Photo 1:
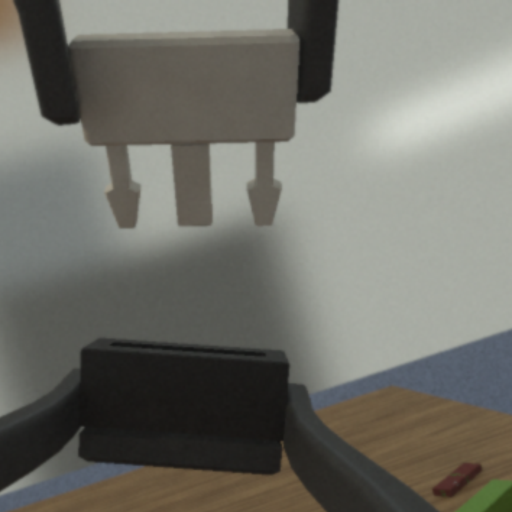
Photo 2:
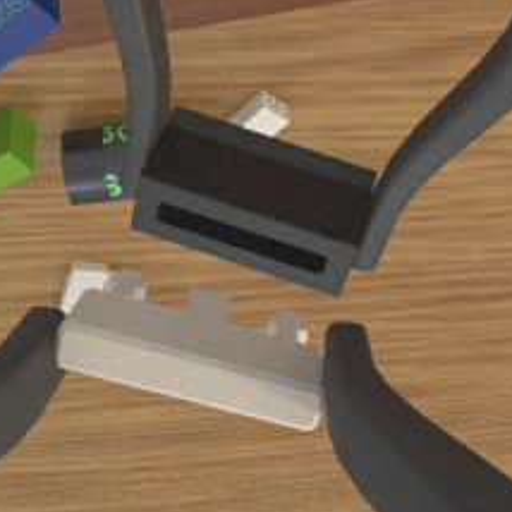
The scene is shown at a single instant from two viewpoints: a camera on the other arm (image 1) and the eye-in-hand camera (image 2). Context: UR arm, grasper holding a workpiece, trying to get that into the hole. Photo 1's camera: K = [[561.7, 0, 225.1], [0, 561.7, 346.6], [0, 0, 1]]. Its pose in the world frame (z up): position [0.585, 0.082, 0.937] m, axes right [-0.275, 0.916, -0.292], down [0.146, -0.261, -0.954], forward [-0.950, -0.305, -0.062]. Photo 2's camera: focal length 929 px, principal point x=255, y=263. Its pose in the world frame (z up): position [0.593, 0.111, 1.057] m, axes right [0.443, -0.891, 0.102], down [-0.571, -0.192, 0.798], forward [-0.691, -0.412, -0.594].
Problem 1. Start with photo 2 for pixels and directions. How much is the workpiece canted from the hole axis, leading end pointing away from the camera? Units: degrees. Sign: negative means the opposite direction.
30
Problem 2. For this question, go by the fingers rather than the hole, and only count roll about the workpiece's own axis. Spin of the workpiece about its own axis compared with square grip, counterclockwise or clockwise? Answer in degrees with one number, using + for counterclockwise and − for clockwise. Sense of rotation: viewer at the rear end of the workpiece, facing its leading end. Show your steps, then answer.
Across its leading end, its midline runs from x=121, y=279 to x=295, y=324
Square in the fingers, that would run from x=118, y=297 to x=298, y=306
So it's rolled about 12° clockwise
Final answer: -12
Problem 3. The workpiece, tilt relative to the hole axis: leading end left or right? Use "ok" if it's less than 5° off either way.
ok
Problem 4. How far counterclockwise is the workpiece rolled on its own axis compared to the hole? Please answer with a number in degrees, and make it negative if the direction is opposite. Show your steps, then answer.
Across its leading end, its midline runs from x=121, y=279 to x=295, y=324
Matched to the hole, that would run from x=121, y=276 to x=294, y=326
So it's rolled about 2° counterclockwise
Final answer: 2
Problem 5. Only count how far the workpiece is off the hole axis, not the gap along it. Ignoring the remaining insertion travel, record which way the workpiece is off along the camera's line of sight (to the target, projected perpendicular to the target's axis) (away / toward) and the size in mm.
Toward, 11.4 mm
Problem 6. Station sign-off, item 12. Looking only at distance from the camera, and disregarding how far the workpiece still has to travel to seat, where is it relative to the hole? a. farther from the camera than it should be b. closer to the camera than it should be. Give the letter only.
b
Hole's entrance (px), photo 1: x=188, y=349
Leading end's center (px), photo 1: x=195, y=222
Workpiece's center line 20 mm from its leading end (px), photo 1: x=189, y=130
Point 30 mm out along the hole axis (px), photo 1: x=195, y=227
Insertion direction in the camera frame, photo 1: [-0.07, 0.98, 0.17]
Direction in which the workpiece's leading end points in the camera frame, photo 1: [0.03, 0.77, 0.63]
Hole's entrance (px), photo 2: x=241, y=238
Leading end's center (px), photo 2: x=208, y=301
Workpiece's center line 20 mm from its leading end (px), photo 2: x=199, y=339
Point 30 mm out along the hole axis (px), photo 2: x=204, y=337
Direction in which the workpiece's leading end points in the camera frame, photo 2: [0.03, -0.27, 0.96]
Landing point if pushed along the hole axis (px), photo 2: x=247, y=200
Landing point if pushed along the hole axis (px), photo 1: x=188, y=358
